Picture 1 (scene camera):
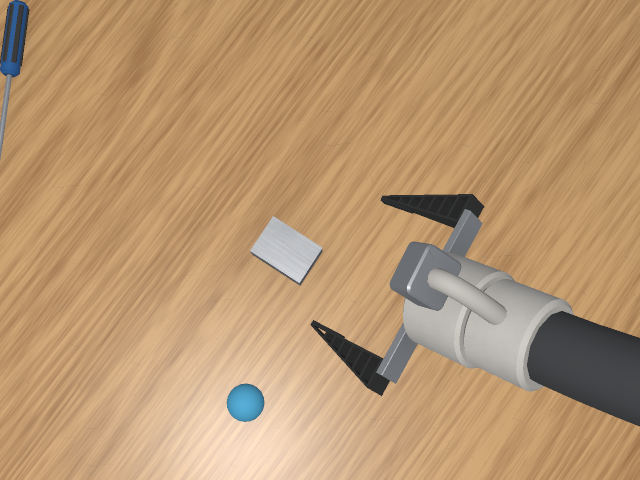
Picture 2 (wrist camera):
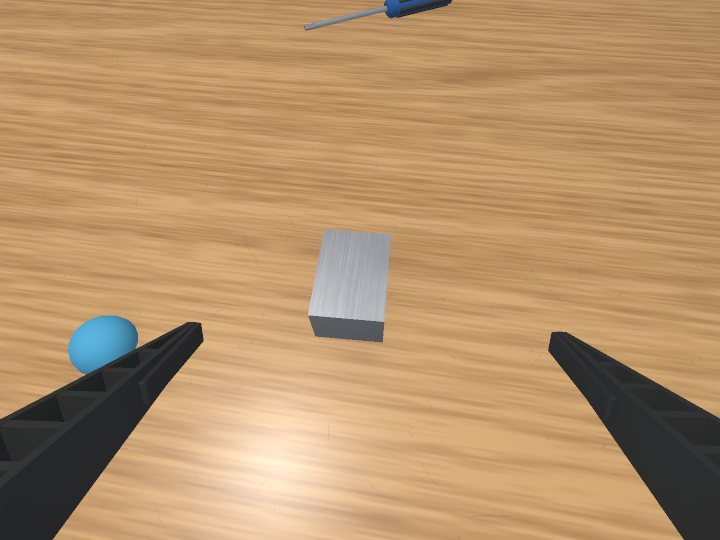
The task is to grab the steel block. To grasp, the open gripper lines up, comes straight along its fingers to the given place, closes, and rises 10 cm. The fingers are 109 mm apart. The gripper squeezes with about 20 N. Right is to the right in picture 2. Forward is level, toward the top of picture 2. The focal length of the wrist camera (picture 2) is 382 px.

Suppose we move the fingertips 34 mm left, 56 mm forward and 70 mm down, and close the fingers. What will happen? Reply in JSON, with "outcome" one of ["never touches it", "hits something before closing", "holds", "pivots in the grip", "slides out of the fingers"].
{"outcome": "holds"}

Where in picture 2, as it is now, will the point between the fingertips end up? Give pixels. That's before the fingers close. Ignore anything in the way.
[308, 285]

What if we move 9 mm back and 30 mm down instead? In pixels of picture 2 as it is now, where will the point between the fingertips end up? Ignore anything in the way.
[372, 389]

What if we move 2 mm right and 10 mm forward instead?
[378, 308]

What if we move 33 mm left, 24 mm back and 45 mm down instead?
[287, 438]

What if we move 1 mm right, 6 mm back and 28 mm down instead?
[374, 380]

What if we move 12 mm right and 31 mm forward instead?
[404, 252]

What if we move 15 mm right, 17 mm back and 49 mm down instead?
[410, 420]

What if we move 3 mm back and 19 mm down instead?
[372, 364]

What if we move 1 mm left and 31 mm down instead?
[369, 366]
